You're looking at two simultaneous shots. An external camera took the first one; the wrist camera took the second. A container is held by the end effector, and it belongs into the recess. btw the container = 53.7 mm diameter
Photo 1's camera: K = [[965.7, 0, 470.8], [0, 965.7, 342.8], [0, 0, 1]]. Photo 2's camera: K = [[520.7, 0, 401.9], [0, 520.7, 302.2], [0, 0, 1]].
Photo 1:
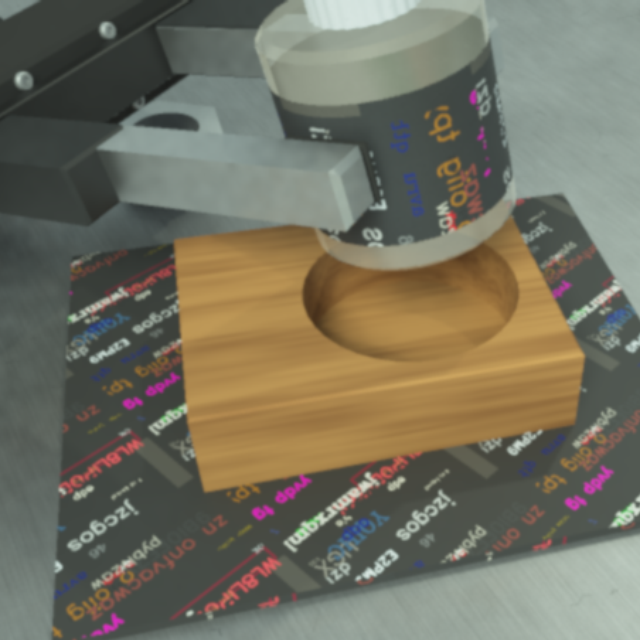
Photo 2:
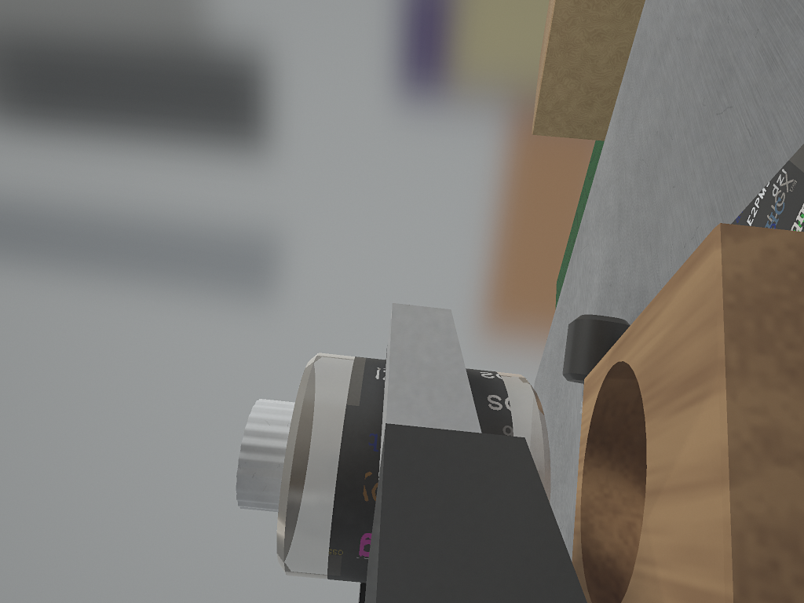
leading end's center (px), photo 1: [417, 215]
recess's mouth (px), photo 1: [411, 288]
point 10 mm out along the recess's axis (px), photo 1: [410, 259]
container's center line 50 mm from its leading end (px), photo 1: [373, 34]
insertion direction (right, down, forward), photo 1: [-0.03, 0.74, 0.67]
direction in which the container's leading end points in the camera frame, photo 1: [0.17, 0.77, 0.62]
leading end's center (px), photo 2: [518, 478]
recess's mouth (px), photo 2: [607, 480]
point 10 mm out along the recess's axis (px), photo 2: [566, 472]
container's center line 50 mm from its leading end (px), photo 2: [325, 459]
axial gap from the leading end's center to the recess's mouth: 21.4 mm
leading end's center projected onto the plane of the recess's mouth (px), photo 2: [603, 495]
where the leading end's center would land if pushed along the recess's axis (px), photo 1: [418, 279]
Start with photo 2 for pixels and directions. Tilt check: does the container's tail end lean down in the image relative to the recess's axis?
yes
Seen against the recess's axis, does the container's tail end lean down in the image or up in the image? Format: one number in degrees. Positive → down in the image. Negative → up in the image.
5
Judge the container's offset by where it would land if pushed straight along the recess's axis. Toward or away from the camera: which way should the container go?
Toward the camera
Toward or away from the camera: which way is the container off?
Away from the camera
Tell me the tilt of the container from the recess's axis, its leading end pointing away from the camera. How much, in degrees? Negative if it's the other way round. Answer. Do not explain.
11
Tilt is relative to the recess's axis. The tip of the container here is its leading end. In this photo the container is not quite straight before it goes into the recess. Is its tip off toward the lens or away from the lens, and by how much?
Away from the lens, 11°
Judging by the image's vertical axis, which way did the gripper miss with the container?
Down
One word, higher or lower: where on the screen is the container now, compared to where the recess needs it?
lower
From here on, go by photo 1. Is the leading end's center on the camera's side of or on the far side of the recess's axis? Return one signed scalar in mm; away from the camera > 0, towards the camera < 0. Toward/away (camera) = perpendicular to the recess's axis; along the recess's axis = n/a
4.0
